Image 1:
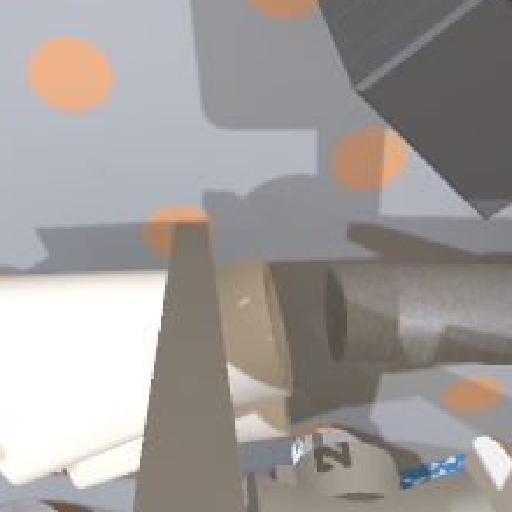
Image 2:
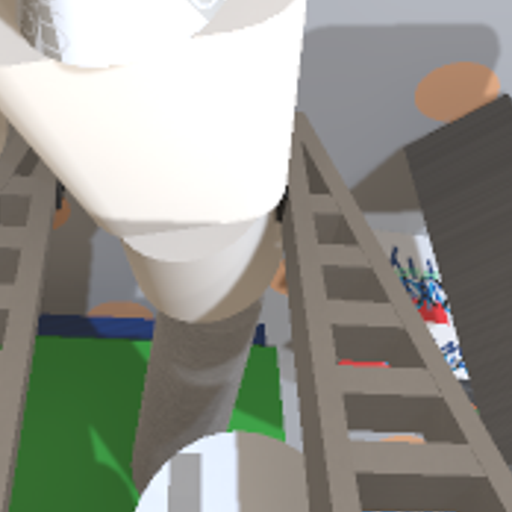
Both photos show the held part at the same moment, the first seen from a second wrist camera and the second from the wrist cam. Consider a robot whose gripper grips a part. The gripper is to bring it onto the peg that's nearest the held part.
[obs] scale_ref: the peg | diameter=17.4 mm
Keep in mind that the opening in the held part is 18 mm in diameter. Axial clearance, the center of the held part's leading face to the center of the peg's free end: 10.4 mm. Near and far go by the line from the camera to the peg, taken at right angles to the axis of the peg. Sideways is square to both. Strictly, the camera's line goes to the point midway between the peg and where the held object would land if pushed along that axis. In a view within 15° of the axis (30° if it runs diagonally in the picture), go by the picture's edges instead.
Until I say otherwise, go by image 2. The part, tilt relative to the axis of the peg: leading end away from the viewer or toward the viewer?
away
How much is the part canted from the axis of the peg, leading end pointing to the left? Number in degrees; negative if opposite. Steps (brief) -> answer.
Leading end at (207, 244)
50 mm back along its center line: (137, 17)
If it were straight, that would be at (257, 10)
The difference has a component of 114.0 px to the left
At about 7.7 px/mm, that's 114.0 / 7.7 = 14.8 mm
Its rear end leans asin(14.8 / 50) = 17° that way, so its leading end points to the right
Answer: -17
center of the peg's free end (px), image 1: (334, 311)
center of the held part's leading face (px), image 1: (277, 321)
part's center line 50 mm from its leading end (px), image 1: (24, 374)
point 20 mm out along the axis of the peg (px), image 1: (226, 309)
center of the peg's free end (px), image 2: (214, 280)
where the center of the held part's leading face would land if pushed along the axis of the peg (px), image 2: (199, 281)
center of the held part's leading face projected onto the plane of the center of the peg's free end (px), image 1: (333, 322)
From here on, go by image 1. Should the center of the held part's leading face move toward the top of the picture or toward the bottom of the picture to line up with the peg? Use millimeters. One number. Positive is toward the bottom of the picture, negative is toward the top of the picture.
-1.9
